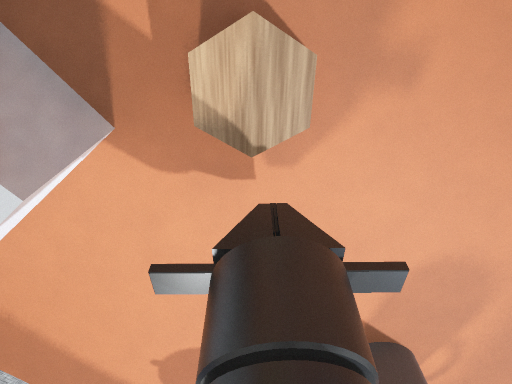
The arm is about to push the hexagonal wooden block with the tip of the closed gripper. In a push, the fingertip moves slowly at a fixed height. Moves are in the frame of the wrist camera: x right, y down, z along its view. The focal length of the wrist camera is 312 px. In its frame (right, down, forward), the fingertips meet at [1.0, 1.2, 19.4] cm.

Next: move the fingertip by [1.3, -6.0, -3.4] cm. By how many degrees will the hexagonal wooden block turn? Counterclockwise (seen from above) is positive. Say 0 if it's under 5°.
30

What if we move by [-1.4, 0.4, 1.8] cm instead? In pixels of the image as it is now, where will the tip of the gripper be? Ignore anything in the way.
[251, 215]

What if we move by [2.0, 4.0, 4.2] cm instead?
[296, 260]

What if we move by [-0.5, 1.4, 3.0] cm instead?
[263, 227]

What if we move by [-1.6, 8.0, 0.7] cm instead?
[247, 335]
